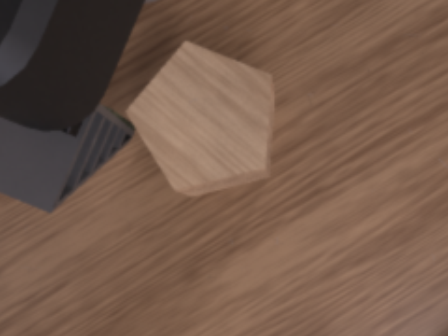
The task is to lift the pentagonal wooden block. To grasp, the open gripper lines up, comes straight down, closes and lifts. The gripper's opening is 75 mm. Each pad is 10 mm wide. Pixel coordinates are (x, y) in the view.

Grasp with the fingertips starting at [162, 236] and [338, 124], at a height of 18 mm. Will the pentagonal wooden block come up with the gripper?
No
